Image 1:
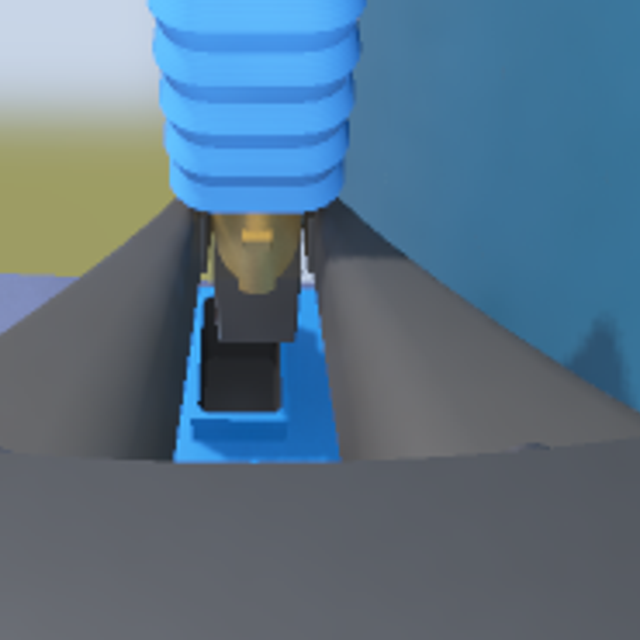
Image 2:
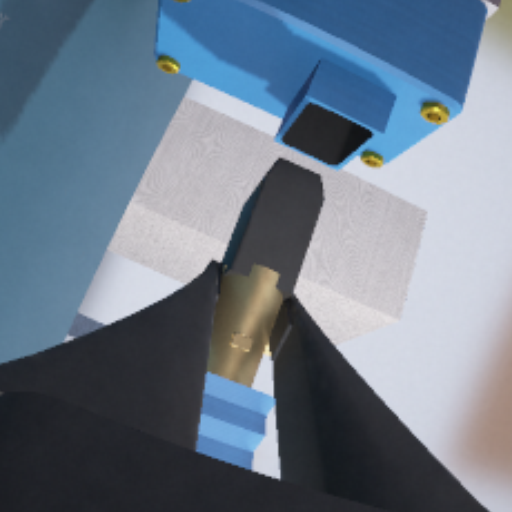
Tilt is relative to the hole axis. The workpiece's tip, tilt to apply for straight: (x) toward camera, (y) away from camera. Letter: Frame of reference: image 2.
x
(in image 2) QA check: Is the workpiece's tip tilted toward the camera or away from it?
The tip is tilted 5° away from the camera.
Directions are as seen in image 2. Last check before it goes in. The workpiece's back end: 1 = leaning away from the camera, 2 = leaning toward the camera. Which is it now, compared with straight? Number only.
2
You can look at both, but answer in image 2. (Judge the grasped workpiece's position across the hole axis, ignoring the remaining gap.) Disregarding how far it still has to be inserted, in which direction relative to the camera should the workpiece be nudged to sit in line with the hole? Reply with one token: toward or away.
toward
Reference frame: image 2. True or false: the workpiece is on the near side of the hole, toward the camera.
False
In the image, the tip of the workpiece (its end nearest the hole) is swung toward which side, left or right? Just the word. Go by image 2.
left
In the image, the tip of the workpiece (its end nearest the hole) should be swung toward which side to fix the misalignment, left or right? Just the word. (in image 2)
right
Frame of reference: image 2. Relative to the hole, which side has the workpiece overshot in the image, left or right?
Left
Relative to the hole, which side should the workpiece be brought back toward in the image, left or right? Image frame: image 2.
Right
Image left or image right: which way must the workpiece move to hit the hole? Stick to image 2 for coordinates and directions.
Image right
